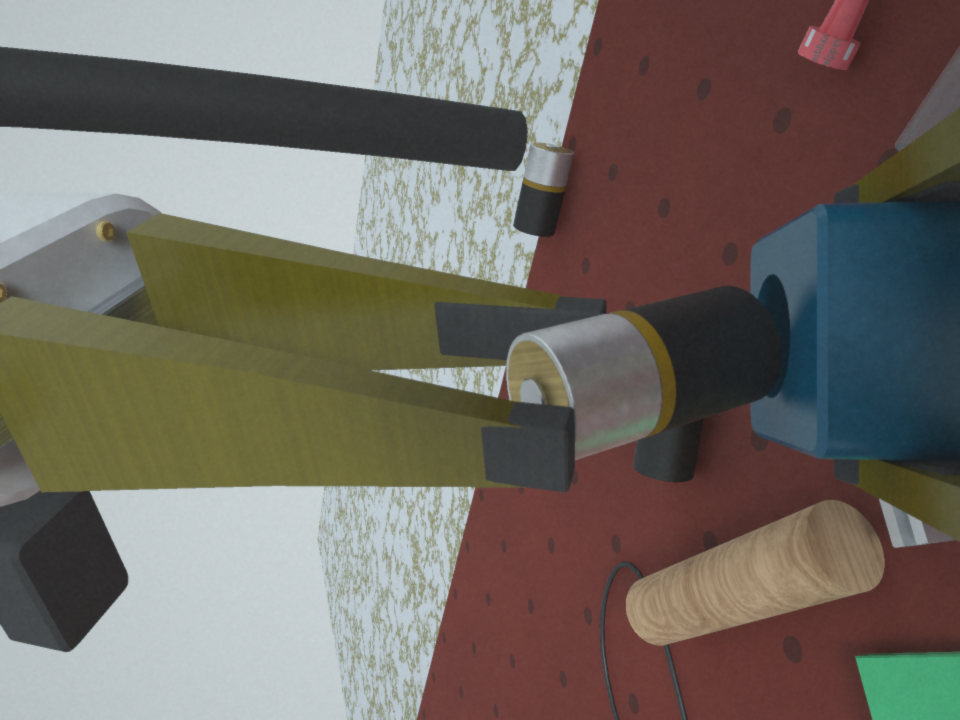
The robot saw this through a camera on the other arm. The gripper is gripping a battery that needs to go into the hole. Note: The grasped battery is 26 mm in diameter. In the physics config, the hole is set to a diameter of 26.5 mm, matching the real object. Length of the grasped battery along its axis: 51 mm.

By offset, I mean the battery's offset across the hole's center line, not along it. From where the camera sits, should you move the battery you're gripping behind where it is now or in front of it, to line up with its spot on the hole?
In front
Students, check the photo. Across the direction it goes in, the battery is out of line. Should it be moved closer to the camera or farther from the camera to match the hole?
Closer
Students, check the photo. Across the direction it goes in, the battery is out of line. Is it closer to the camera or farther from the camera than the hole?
Farther
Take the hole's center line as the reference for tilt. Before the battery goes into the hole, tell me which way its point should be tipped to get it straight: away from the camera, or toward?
Toward
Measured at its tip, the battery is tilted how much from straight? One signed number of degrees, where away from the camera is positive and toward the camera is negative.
+30°
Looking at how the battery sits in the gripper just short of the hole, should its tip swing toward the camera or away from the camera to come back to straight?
Its tip should swing 30° toward the camera.
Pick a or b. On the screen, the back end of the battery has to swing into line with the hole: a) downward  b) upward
b
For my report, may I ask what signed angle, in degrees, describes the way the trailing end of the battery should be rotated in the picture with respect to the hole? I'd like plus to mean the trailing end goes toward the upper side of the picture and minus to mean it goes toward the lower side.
+12°
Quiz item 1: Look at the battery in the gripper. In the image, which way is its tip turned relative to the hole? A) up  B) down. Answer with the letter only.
A
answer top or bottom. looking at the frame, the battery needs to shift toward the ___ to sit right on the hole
top
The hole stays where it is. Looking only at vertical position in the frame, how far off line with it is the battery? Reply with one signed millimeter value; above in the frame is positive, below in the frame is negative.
-1.7 mm
